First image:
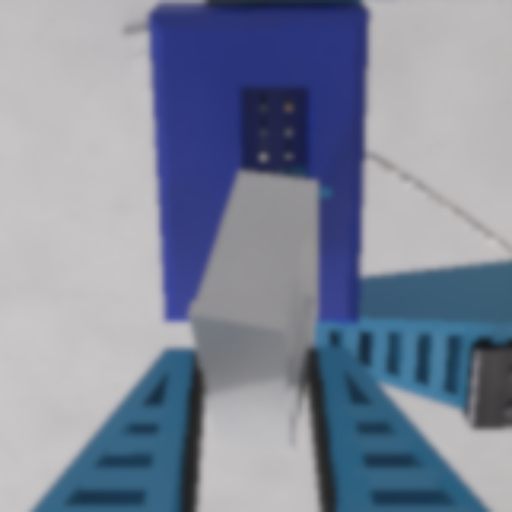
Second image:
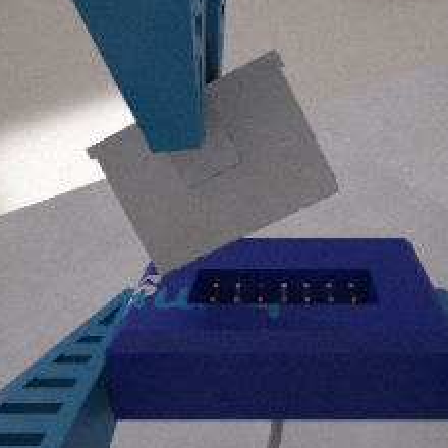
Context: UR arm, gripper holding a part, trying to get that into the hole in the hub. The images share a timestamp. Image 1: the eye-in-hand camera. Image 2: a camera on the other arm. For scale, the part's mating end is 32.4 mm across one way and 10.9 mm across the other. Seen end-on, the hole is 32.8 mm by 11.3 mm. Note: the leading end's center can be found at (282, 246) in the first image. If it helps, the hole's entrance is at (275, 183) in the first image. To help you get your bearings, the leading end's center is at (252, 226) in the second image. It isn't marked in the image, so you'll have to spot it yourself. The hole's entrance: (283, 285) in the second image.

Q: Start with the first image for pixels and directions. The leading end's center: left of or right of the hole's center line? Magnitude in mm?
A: 1 mm right
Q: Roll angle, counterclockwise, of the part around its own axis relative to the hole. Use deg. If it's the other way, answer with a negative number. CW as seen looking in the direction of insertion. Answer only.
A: -0.6
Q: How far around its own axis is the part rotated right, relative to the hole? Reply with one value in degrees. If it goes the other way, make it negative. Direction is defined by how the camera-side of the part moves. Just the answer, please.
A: 0.6
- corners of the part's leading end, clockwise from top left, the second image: (179, 255), (336, 179), (339, 191), (160, 277)
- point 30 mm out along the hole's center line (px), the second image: (283, 124)
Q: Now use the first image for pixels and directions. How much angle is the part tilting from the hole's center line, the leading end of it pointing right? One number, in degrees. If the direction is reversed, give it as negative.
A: 13.0
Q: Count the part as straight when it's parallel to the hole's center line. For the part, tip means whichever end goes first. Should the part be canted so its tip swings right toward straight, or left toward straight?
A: Left
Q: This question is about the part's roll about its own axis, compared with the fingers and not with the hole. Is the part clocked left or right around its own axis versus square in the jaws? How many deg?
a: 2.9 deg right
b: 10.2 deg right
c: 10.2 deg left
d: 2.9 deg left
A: d
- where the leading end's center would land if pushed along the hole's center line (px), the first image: (281, 213)
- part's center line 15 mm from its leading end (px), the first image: (260, 332)
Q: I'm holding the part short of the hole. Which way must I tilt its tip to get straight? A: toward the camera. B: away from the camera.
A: B
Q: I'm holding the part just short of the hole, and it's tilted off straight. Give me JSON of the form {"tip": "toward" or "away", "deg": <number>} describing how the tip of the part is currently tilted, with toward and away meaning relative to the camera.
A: {"tip": "toward", "deg": 27.1}
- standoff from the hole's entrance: 12 mm
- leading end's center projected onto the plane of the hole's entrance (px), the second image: (253, 287)
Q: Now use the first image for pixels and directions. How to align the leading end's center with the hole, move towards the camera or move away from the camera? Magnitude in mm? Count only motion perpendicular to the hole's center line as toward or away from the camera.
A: 5 mm towards
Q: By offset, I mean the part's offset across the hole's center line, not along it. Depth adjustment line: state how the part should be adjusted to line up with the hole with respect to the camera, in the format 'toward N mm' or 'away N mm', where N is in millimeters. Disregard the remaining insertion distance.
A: toward 5 mm
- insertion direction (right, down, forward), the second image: [0.00, 0.94, 0.34]
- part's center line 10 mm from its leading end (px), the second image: (225, 174)
